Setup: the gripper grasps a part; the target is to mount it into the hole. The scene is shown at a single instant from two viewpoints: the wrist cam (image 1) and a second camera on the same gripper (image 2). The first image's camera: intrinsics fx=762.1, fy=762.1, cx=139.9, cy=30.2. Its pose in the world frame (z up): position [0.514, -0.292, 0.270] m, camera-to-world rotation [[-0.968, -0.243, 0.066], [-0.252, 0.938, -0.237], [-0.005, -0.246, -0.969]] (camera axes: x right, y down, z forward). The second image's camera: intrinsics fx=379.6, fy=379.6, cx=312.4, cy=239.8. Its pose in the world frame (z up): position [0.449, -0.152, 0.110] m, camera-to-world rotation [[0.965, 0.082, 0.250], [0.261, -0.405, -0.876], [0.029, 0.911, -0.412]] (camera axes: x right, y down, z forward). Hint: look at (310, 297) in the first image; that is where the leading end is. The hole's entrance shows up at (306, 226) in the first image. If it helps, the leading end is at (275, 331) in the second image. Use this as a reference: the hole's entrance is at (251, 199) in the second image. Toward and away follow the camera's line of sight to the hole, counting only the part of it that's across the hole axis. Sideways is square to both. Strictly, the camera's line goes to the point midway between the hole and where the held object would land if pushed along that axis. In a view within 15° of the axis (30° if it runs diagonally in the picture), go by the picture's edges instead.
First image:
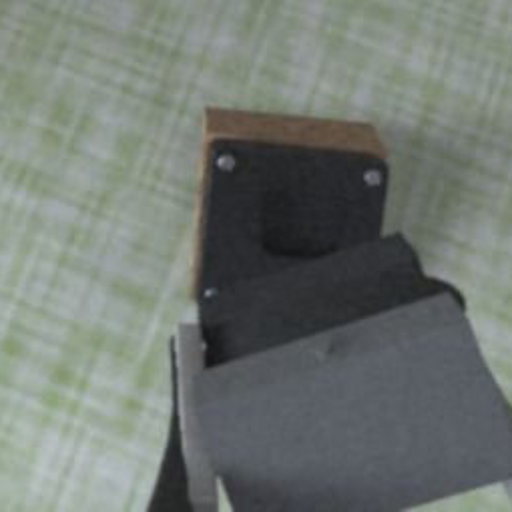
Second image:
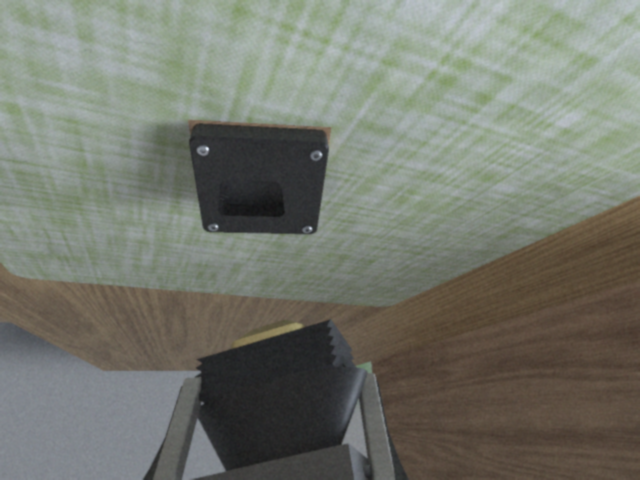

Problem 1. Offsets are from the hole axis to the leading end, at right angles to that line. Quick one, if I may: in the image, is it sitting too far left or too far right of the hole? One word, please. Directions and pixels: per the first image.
left
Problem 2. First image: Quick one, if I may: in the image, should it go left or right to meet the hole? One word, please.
right
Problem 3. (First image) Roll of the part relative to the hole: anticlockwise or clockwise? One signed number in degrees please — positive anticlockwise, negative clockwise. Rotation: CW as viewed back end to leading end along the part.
+26
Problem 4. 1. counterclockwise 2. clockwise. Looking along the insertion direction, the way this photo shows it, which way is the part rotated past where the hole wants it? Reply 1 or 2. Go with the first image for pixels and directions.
1
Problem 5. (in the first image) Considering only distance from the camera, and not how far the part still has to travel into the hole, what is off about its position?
It is too close to the camera
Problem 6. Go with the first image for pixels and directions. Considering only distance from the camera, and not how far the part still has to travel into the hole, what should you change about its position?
Move it farther from the camera
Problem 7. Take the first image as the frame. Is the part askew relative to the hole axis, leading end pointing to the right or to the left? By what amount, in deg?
2 degrees right
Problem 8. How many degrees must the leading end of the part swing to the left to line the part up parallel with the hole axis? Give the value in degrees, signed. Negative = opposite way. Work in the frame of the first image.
+2
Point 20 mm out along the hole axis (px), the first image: (319, 249)
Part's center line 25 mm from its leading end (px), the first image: (327, 351)
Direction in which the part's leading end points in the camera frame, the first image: [0.08, -0.08, 0.99]
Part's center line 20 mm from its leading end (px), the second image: (278, 388)
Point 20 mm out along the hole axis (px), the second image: (249, 230)
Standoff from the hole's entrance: 65.6 mm
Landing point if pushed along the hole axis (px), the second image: (276, 206)
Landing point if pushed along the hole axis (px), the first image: (272, 209)
